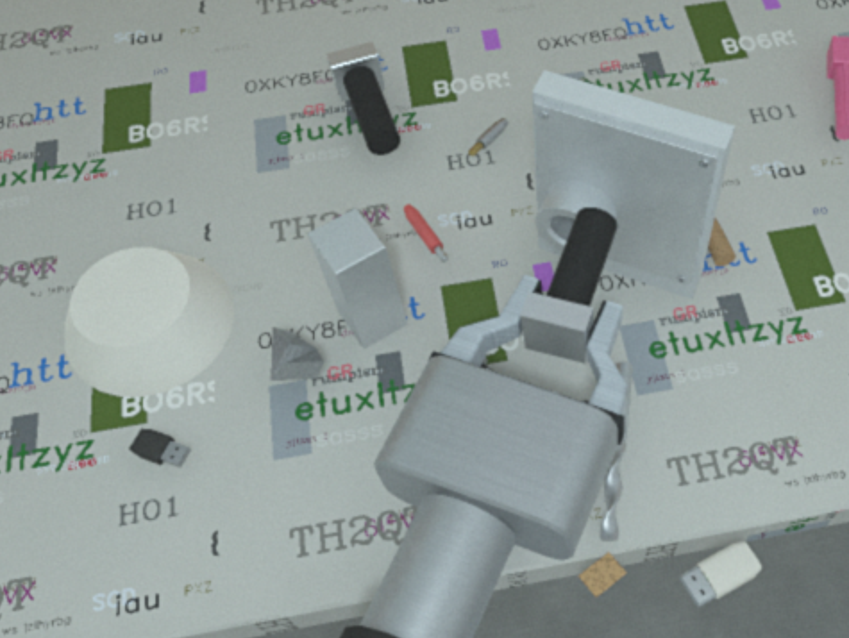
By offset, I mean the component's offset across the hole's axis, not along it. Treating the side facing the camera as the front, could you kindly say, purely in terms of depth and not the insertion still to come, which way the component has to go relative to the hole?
Toward the back

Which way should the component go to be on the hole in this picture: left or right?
left

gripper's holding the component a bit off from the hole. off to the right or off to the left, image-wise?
to the right

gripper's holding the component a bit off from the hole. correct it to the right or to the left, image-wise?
to the left

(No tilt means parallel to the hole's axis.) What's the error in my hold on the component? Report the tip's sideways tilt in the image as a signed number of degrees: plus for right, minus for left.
-5°
